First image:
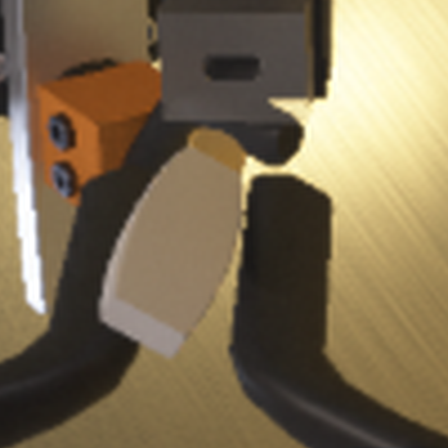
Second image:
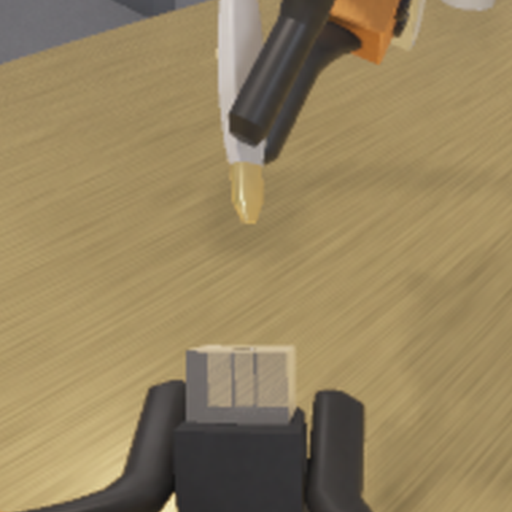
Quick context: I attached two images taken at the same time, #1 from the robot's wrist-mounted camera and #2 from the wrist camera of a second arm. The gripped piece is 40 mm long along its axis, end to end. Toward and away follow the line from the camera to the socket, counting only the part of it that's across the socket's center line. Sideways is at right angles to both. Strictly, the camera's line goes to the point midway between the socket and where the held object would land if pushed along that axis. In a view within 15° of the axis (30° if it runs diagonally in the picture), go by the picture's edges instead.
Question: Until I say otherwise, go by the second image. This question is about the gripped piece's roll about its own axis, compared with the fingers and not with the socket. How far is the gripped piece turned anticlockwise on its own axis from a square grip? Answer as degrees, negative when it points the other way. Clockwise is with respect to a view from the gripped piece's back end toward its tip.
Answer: -30
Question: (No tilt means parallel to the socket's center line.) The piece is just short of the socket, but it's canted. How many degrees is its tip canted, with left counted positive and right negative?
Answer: -3°
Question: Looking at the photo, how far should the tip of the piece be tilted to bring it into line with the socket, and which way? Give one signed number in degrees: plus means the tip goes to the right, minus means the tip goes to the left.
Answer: -3°
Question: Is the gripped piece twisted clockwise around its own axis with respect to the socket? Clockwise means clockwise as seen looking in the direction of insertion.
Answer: Yes
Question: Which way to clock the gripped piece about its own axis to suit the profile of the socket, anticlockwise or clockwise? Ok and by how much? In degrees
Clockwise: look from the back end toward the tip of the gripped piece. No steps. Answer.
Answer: 32° anticlockwise
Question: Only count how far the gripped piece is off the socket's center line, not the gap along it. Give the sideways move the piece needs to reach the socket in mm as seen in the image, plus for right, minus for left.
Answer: -0.9 mm
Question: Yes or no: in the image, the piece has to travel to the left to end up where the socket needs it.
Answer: Yes
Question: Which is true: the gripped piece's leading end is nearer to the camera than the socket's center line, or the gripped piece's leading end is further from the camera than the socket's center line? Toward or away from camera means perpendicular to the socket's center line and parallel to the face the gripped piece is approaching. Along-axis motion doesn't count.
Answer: Further
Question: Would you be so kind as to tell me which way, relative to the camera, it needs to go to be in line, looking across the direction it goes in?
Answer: Toward the camera
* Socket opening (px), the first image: (232, 68)
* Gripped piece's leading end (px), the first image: (223, 137)
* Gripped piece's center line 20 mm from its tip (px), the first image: (189, 217)
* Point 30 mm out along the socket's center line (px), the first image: (188, 179)
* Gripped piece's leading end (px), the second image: (249, 222)
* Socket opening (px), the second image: (243, 348)
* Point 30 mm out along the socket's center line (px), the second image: (243, 145)
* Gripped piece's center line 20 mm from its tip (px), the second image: (242, 94)
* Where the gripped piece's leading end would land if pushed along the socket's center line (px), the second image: (249, 348)
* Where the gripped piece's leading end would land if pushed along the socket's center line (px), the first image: (246, 74)
